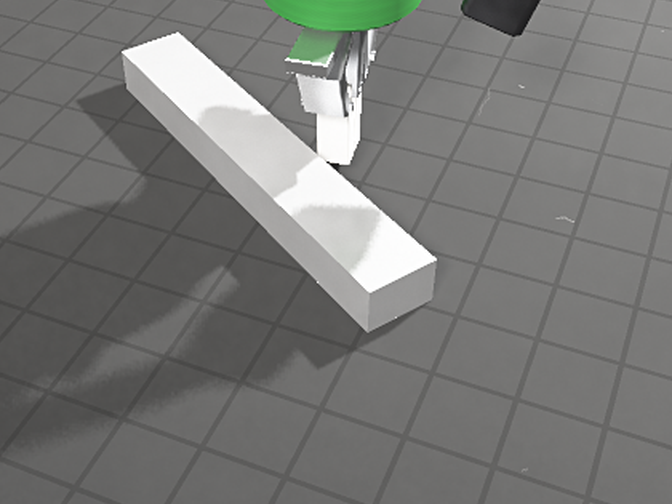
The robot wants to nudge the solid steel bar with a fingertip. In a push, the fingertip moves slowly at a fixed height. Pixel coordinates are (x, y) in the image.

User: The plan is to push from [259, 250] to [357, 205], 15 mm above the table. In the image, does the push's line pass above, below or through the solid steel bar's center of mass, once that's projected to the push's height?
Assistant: Below it

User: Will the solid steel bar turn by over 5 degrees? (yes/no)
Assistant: yes
